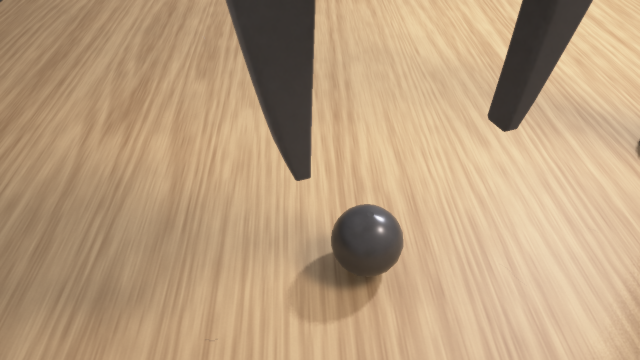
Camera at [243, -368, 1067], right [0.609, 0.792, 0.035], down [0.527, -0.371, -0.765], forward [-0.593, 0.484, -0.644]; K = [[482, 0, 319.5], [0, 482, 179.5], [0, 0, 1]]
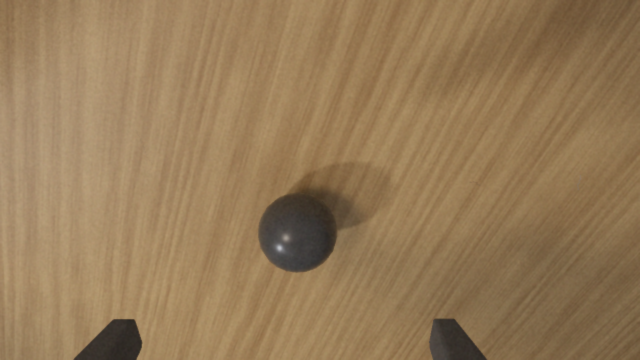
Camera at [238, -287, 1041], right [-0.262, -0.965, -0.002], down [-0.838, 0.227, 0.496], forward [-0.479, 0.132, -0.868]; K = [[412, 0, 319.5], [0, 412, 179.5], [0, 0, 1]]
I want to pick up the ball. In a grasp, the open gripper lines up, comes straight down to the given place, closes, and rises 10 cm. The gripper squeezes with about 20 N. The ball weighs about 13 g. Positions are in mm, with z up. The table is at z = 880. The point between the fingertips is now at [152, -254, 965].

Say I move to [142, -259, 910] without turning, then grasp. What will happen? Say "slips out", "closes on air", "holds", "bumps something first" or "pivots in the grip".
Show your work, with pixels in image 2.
Open fingertips: [214, 234] and [414, 233]
Their height above the table: 30 mm
Way in: clear.
The fingers overlap it by 4 mm from their tips.
They meet a corner or a slope.
That's too steep for friction to hold.
Answer: slips out

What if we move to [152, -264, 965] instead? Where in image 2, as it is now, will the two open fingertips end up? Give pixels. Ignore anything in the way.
[170, 325] and [466, 324]

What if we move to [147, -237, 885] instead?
[178, 201] and [354, 201]

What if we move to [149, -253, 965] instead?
[140, 340] and [427, 340]
